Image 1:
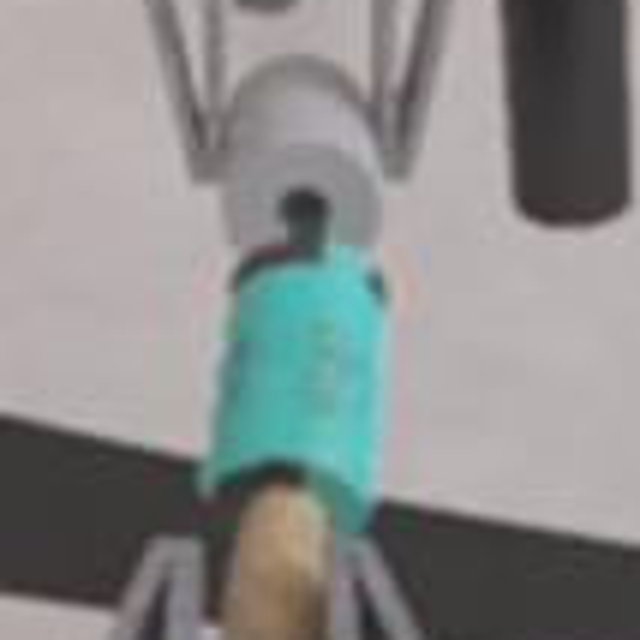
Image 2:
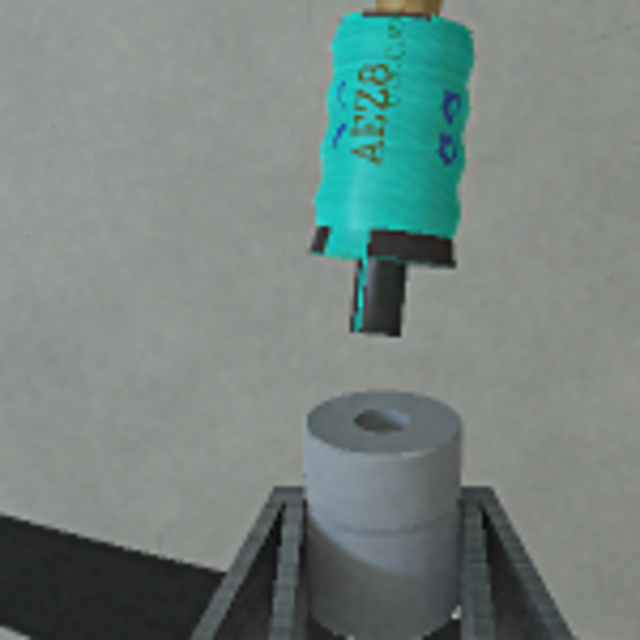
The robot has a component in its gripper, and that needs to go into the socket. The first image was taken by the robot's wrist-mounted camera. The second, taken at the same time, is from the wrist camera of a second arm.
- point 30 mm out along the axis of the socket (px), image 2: [382, 145]
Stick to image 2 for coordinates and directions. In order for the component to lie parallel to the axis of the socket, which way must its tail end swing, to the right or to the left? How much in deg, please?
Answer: 5.8° left
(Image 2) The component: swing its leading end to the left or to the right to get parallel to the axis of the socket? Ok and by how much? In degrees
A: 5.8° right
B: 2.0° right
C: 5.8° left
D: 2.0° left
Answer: A
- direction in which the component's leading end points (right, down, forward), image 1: [0.10, -0.61, 0.78]
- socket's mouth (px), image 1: [302, 212]
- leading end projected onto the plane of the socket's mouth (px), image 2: [375, 433]
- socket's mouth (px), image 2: [382, 420]
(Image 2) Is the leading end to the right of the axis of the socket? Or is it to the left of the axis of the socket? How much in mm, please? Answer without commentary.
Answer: 0.8 mm left
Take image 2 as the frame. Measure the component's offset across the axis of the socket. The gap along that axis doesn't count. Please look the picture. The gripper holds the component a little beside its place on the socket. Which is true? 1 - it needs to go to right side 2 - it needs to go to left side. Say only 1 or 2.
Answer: 1
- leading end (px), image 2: [375, 334]
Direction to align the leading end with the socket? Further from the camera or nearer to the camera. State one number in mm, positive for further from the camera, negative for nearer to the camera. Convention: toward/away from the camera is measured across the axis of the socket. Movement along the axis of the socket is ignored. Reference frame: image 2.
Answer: 3.1
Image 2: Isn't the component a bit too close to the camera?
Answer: Yes
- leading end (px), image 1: [313, 235]
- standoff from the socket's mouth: 11.1 mm
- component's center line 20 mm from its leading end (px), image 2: [394, 139]
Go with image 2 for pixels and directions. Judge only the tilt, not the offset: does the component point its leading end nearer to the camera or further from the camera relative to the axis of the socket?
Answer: nearer
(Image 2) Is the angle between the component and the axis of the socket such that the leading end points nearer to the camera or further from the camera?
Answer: nearer
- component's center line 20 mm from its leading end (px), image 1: [297, 398]
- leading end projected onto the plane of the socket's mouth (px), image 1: [310, 185]
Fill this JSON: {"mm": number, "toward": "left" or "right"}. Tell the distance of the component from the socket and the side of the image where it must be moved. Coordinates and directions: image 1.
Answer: {"mm": 0.9, "toward": "left"}
